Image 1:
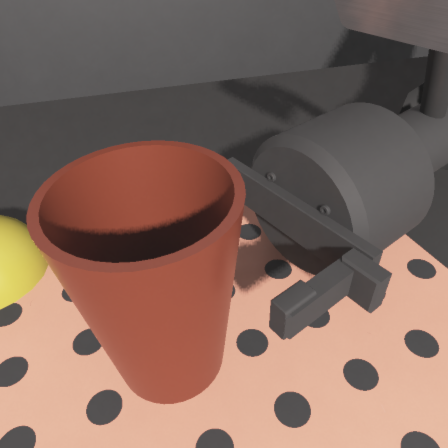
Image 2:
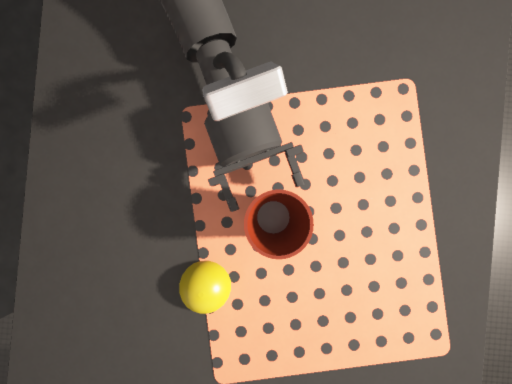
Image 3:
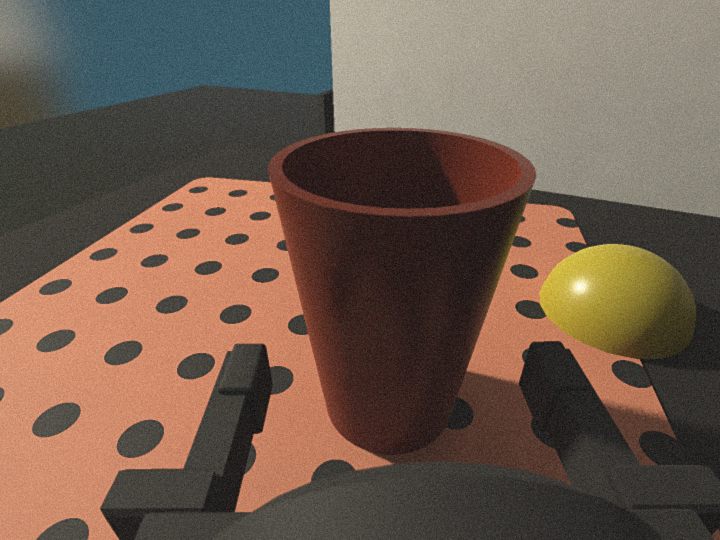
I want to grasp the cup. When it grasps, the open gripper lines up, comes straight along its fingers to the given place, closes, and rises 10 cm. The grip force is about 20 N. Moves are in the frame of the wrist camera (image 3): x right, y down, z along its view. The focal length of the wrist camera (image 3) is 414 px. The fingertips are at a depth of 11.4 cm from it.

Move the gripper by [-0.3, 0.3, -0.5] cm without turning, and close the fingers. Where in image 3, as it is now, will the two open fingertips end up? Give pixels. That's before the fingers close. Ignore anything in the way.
[254, 382] and [519, 380]

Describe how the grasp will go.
The fingers miss it, and close on air.

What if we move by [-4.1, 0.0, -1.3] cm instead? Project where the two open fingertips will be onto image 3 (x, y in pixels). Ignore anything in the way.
[93, 376] and [378, 374]

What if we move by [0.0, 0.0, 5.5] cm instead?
[299, 334] and [470, 333]
